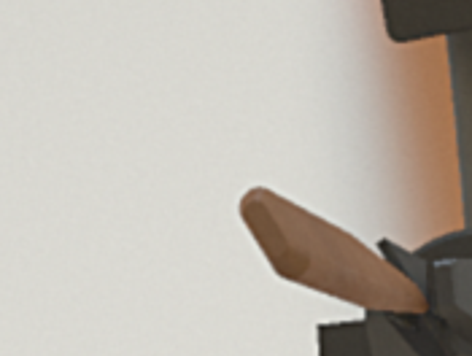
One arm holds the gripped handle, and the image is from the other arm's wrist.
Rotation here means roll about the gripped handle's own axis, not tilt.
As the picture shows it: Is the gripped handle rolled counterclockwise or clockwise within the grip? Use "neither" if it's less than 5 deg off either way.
counterclockwise
